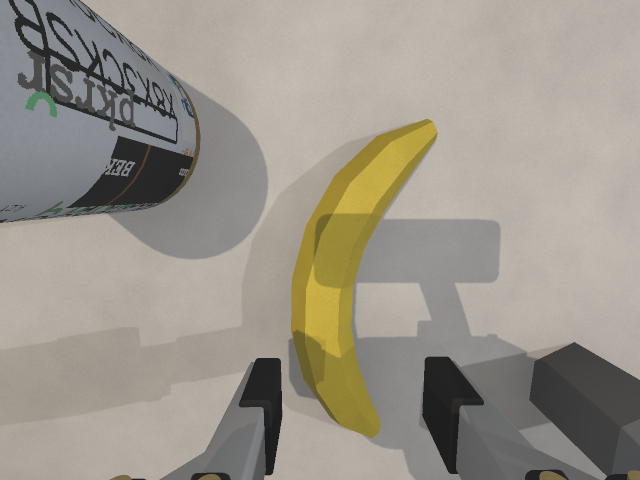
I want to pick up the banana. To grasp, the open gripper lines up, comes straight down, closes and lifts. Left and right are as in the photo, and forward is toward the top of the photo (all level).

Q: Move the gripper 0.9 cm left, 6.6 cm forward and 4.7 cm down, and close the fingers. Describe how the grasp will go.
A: A finger hits the banana on the way in.

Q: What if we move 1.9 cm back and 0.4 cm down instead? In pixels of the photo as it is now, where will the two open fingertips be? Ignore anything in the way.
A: (284, 434) and (416, 433)

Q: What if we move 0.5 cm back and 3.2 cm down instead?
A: (291, 350) and (396, 349)

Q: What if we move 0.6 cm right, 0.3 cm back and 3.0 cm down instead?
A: (304, 348) and (411, 347)

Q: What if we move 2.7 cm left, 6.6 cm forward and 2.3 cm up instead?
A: (133, 162) and (346, 160)

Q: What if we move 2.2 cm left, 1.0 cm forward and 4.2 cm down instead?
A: (243, 308) and (343, 307)
